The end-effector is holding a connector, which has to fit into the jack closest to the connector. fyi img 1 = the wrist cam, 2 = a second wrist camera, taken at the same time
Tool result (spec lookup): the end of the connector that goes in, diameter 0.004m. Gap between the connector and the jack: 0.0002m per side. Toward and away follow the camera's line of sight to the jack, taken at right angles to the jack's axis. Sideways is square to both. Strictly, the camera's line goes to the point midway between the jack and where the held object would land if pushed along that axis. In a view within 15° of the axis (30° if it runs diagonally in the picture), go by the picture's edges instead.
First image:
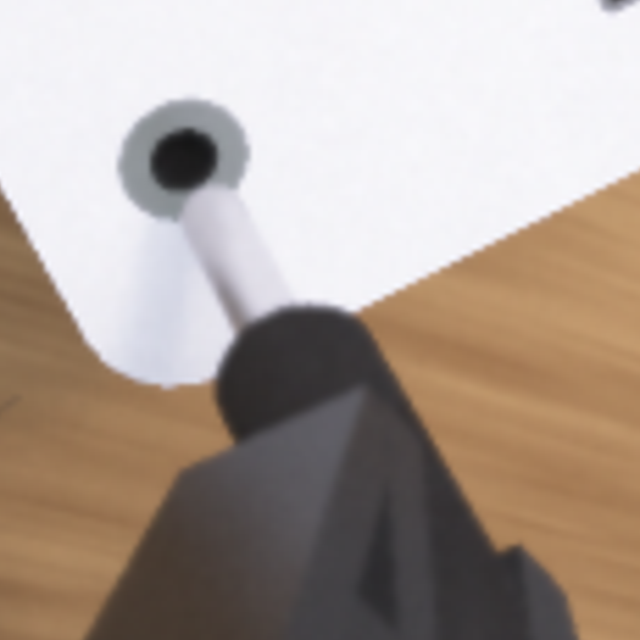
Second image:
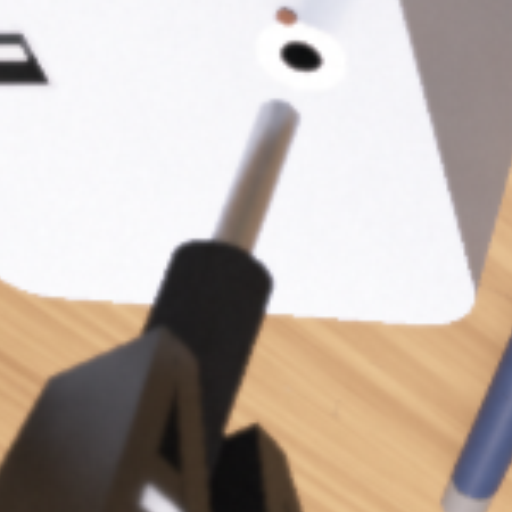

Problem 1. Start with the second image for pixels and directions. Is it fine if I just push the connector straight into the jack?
Yes. It's lined up and straight, so guide it straight in.
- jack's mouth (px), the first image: (183,160)
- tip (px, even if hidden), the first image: (210,211)
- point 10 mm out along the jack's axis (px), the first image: (226,242)
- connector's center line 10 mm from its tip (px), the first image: (256,299)
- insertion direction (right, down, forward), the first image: [-0.31, -0.62, 0.72]
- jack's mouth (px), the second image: (301,56)
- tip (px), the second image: (281,109)
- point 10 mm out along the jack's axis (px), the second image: (270,141)
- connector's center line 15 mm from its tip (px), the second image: (232,244)
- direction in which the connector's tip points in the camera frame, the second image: [0.31, -0.86, 0.40]
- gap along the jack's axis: 6 mm
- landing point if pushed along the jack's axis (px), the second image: (300,56)
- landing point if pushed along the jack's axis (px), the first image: (184,160)
